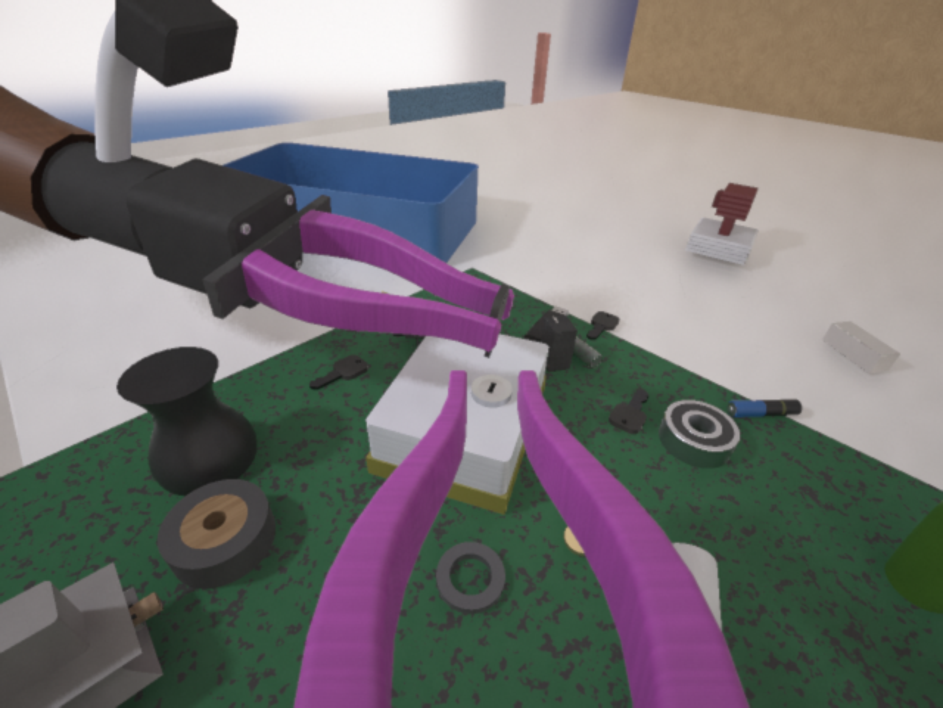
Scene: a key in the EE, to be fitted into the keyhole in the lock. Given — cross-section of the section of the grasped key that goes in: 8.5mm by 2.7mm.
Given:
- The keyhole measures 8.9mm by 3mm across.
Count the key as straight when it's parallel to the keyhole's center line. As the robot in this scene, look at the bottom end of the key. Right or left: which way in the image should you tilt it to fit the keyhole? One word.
right

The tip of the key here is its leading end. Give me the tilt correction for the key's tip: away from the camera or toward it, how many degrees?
Toward the camera, 6°

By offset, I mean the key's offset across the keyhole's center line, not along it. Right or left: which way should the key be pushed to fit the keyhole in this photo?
It should be pushed to the right.
